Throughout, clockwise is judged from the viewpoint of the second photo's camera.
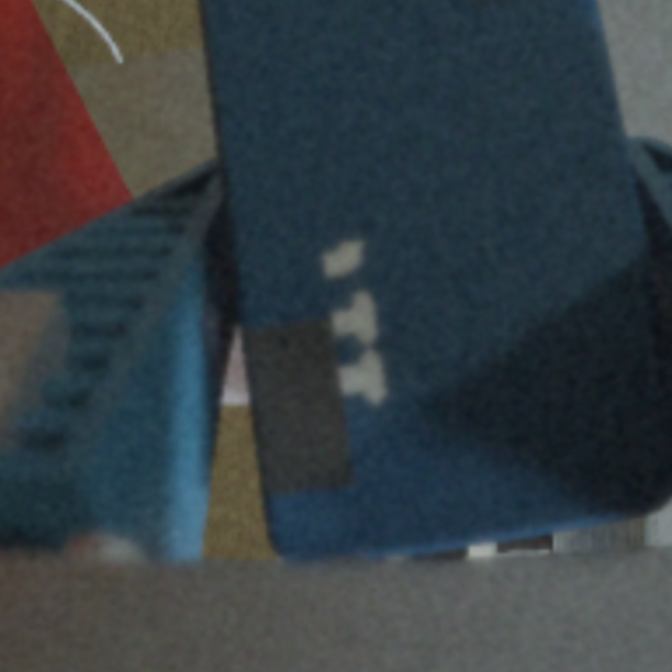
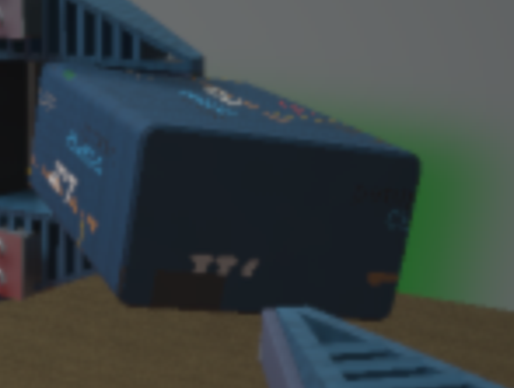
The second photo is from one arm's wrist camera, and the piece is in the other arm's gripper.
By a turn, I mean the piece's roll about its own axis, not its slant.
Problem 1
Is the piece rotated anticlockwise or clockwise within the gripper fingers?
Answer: Clockwise
